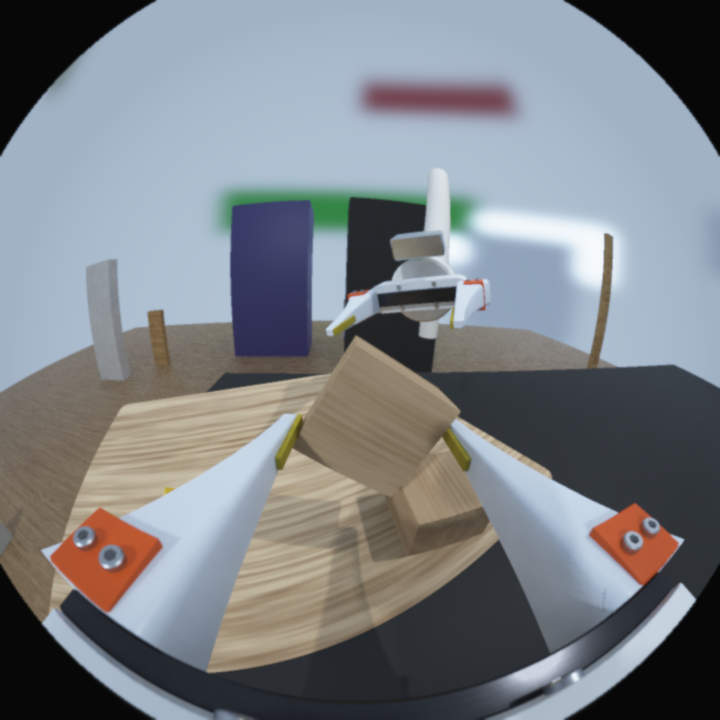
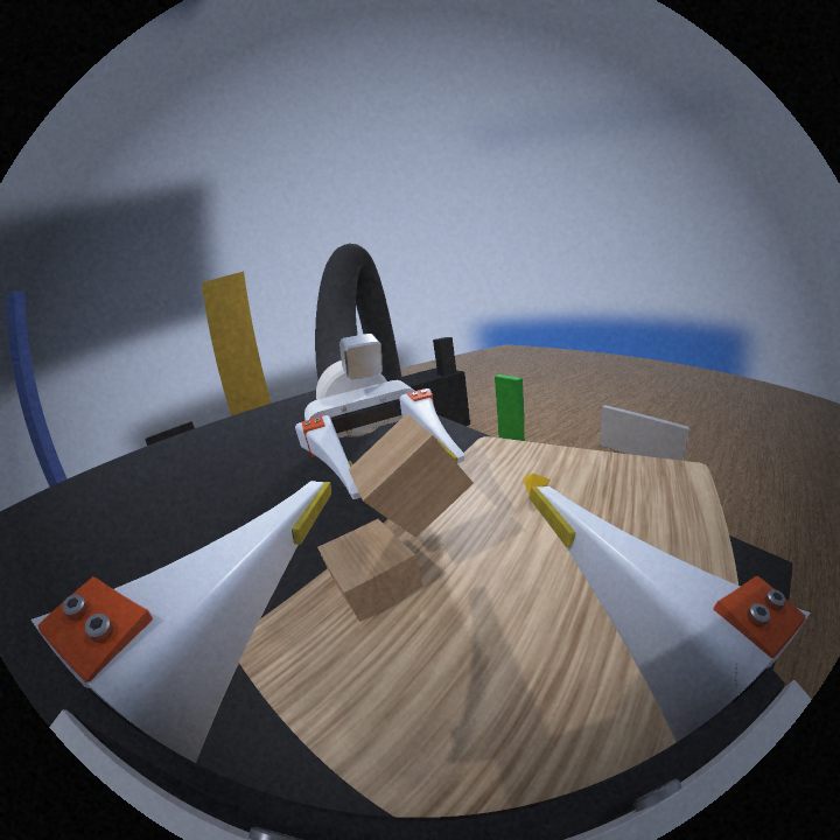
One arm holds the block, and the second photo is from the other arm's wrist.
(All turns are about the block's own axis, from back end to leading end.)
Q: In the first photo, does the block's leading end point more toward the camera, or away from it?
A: Away
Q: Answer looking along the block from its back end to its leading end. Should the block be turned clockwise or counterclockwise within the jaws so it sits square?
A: Counterclockwise
